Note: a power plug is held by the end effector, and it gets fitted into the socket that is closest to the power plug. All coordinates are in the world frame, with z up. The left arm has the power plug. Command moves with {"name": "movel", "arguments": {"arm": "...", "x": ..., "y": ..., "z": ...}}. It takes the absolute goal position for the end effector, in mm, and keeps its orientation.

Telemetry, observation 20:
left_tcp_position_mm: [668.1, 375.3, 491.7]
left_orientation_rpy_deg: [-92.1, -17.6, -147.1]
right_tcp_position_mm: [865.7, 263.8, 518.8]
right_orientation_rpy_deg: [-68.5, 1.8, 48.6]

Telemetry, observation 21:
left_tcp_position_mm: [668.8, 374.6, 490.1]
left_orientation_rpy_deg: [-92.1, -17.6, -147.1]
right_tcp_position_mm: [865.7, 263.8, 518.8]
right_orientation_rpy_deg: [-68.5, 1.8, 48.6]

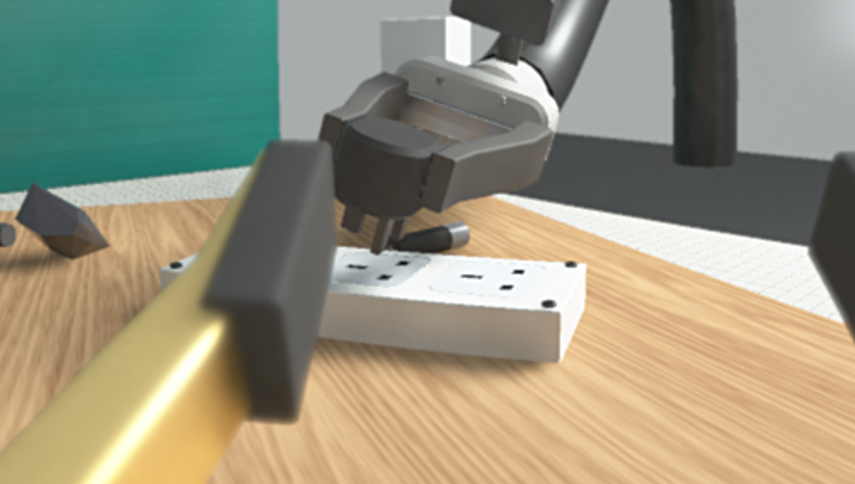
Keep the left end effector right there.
{"name": "movel", "arguments": {"arm": "left", "x": 668.8, "y": 374.6, "z": 490.1}}
